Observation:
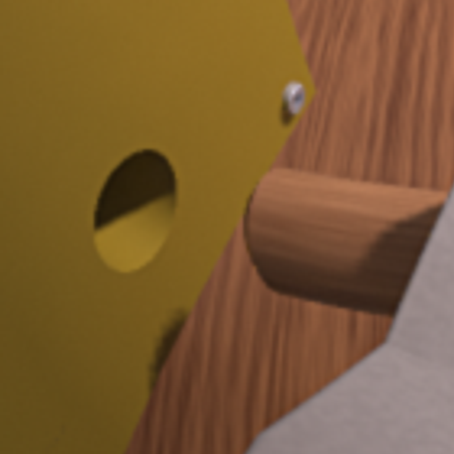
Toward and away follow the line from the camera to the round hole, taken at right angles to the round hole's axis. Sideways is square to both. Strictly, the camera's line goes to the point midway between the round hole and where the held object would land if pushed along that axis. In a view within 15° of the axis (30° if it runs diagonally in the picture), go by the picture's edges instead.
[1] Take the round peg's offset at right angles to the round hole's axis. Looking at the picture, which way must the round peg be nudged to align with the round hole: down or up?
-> Down
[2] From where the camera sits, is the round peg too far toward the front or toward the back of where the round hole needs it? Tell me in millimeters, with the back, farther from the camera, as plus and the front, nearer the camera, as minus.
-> +1.0 mm
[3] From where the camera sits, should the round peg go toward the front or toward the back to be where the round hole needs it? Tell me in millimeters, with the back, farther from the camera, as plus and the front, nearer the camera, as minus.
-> -1.0 mm
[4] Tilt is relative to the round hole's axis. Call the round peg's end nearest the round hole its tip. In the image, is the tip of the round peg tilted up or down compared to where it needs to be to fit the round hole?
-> down
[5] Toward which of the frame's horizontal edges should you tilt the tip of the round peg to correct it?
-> Toward the top edge
